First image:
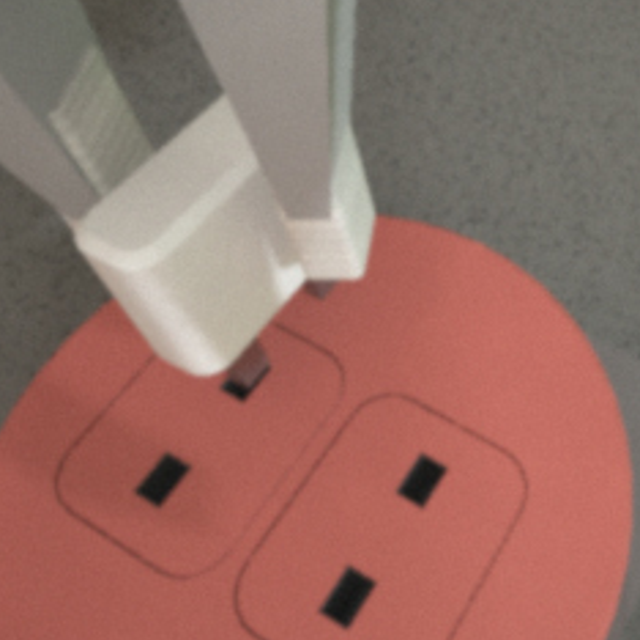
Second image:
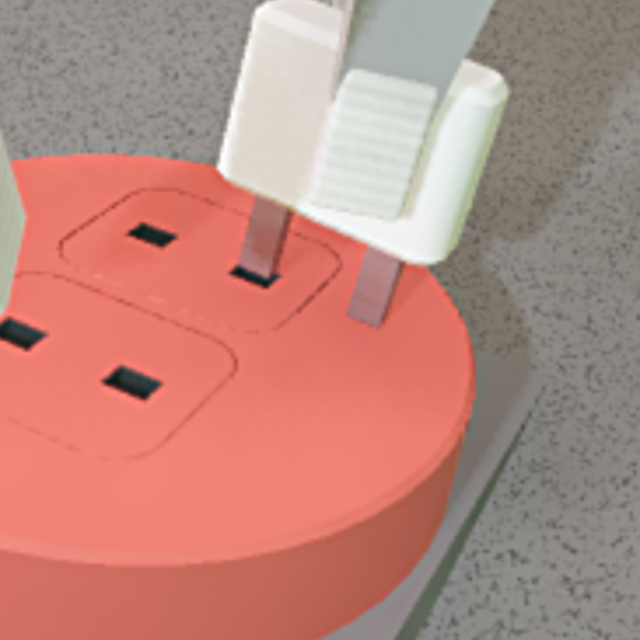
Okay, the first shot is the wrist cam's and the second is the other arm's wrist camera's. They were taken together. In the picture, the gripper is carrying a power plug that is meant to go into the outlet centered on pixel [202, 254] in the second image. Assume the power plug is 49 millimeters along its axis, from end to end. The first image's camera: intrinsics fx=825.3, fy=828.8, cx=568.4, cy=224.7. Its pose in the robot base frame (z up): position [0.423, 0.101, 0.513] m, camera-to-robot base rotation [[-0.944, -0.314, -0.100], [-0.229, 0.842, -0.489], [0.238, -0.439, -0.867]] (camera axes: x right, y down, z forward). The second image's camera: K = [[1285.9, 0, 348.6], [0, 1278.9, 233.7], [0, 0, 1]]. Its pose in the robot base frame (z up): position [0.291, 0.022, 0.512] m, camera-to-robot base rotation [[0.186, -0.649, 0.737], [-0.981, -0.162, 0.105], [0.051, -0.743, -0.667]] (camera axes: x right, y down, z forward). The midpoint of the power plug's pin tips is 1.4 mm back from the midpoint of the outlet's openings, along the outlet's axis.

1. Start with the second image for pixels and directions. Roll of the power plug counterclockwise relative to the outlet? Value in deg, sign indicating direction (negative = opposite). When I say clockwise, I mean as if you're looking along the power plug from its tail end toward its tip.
1
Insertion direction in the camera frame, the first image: [-0.04, 0.55, 0.84]

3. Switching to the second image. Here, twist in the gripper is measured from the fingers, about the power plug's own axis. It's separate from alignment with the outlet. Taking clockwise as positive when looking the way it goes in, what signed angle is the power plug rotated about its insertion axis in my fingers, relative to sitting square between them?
27°

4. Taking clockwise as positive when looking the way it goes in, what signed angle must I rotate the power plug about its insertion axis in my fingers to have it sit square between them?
-27°
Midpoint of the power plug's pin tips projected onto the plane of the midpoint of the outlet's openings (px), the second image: [309, 300]
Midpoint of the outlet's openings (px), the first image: [205, 426]
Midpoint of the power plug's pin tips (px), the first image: [289, 328]
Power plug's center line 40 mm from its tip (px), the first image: [224, 191]
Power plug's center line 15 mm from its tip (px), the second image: [331, 221]
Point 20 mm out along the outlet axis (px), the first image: [165, 384]
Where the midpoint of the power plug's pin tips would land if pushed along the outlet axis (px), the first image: [291, 331]

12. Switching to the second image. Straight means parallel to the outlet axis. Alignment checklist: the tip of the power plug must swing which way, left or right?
right

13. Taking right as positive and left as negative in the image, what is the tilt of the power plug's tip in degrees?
-6°
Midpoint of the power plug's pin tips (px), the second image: [310, 294]
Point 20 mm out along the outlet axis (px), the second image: [213, 159]

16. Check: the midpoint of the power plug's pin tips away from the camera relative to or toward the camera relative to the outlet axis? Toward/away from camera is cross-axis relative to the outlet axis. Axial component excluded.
Toward

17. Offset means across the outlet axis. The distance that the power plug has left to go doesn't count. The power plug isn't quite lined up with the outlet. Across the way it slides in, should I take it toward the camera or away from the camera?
away

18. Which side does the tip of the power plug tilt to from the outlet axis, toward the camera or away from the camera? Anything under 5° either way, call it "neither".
neither

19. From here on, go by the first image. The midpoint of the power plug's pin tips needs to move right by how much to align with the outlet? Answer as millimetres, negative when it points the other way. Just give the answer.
-12.1

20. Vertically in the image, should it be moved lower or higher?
Lower

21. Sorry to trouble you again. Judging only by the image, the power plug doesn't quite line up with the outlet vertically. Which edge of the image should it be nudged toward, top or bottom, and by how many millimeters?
Bottom, 19.6 mm

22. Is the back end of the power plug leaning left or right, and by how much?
Left, 2°
